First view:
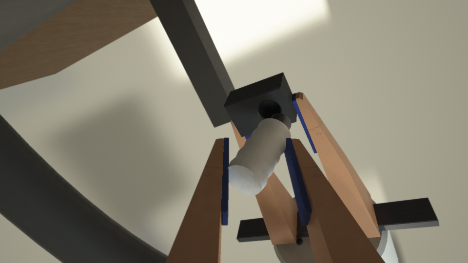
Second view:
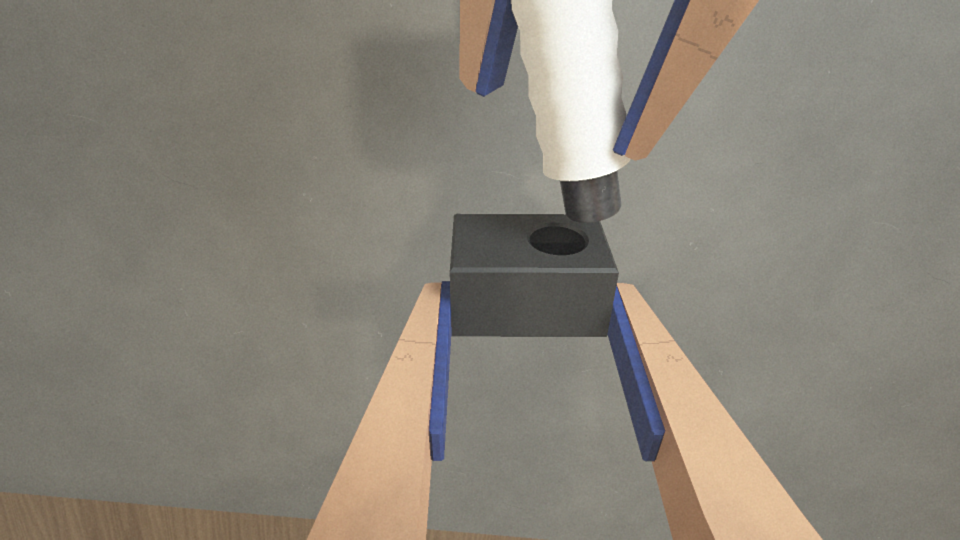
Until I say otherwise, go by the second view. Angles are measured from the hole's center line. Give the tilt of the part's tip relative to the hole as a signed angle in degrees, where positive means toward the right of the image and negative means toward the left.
+15°
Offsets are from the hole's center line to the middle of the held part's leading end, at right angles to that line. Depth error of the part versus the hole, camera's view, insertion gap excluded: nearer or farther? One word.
nearer
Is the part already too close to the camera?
Yes
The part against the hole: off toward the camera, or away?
toward the camera
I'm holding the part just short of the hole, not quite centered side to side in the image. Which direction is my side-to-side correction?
Leftward.
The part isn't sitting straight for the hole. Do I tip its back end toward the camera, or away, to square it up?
Toward
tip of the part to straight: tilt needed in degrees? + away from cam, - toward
+3°
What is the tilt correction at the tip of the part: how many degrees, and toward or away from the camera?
3° away from the camera
